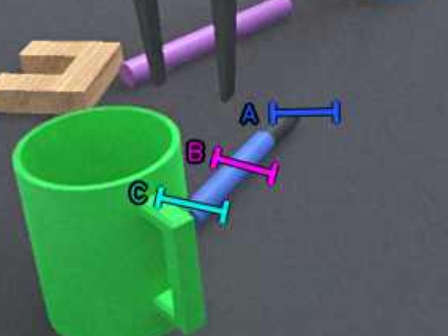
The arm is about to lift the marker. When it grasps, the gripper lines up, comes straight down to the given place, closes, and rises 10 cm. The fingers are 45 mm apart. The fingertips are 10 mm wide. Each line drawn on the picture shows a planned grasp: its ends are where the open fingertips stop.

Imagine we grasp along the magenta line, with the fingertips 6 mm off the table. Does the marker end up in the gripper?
Yes.
